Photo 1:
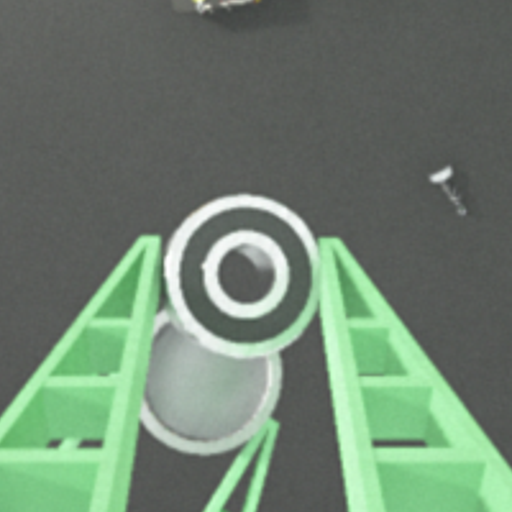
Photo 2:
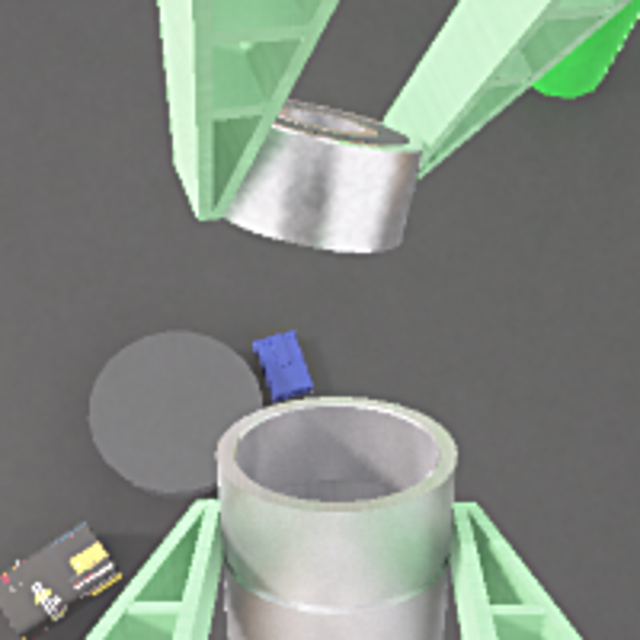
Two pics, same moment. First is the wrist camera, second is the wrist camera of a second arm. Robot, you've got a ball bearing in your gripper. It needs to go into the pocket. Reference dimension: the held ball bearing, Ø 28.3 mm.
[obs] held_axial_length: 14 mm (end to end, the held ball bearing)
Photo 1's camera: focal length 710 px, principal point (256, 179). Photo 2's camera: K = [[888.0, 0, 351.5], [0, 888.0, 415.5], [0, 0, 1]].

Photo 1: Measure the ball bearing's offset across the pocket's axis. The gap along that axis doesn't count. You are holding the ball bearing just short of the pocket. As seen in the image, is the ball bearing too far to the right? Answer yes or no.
Yes
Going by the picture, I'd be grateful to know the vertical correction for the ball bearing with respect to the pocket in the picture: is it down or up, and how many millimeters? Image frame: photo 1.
Down, 16 mm
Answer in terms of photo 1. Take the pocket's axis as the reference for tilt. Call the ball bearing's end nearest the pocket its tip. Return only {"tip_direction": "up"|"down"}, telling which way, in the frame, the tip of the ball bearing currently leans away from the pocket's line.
{"tip_direction": "up"}
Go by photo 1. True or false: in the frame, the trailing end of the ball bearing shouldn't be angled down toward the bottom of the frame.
True
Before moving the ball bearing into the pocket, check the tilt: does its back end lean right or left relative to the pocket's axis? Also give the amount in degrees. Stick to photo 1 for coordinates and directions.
10° right
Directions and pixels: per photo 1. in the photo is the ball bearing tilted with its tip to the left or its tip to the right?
left
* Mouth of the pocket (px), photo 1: (205, 372)
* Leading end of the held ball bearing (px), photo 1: (231, 278)
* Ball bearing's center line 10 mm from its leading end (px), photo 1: (242, 275)
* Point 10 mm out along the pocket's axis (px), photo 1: (205, 370)
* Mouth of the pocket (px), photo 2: (337, 447)
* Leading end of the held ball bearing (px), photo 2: (306, 217)
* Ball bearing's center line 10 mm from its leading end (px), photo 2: (319, 148)
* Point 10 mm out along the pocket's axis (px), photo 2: (337, 383)
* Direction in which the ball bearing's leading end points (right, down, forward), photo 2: [-0.21, 0.87, 0.44]
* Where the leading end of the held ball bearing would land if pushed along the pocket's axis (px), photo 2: (308, 398)
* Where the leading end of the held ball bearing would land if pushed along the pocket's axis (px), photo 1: (228, 300)
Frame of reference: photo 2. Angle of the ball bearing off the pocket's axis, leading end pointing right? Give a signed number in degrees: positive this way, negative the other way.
-12
